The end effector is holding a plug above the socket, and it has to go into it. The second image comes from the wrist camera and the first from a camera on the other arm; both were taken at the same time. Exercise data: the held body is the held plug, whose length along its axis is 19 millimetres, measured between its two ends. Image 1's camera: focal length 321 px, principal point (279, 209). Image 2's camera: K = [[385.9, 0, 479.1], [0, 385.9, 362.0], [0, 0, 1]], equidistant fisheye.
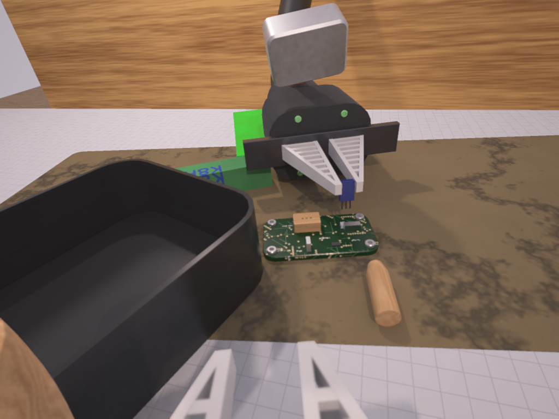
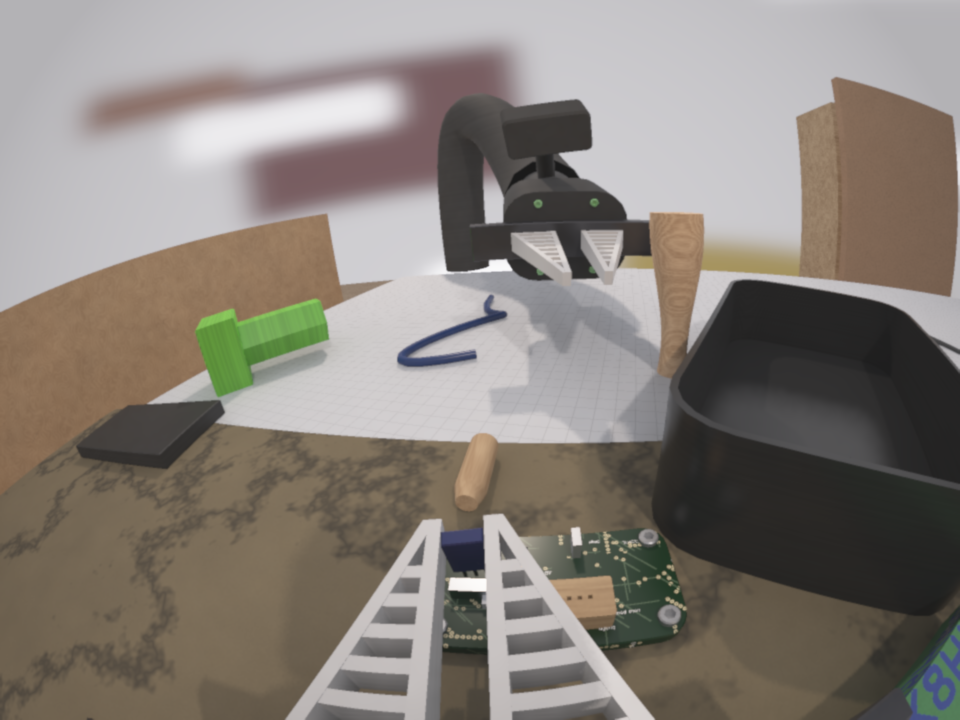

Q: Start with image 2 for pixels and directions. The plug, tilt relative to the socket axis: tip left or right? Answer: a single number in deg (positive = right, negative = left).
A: 2

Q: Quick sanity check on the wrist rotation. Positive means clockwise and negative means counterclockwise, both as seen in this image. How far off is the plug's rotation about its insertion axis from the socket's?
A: -7°

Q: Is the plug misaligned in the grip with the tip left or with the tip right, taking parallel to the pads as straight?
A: right

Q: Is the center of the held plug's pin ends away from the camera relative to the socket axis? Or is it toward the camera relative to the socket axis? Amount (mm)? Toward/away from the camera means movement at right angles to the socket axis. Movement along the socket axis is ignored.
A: 4.2 mm away

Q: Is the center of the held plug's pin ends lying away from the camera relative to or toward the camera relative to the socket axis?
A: away

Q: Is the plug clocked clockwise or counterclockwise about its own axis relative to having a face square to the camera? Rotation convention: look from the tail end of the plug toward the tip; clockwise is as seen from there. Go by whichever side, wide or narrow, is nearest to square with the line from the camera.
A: clockwise

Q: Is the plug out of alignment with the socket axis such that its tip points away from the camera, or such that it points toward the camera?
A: away

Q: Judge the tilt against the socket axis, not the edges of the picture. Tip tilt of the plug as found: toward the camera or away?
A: As found, the tip is tilted 10° away from the camera.

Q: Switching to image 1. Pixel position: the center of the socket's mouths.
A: (306, 218)

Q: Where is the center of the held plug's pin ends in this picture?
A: (346, 208)

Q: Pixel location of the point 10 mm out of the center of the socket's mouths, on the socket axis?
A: (306, 205)

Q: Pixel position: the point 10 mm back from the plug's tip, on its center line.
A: (346, 193)

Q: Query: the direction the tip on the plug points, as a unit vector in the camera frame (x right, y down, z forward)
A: [0.05, 0.91, 0.40]

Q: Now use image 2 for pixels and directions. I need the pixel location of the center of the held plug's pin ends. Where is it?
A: (476, 575)

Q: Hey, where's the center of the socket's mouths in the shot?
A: (579, 597)

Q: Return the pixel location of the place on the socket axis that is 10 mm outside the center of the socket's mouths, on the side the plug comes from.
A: (582, 574)

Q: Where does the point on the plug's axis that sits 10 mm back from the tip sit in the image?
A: (469, 556)

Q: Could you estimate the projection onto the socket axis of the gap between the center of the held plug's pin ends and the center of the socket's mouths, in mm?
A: 7.1

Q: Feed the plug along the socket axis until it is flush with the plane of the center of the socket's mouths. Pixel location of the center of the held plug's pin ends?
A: (480, 590)

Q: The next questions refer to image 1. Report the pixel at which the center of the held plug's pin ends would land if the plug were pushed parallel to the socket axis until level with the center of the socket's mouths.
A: (345, 218)

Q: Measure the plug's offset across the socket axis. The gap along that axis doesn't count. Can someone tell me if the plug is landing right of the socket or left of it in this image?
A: It's landing right of it.
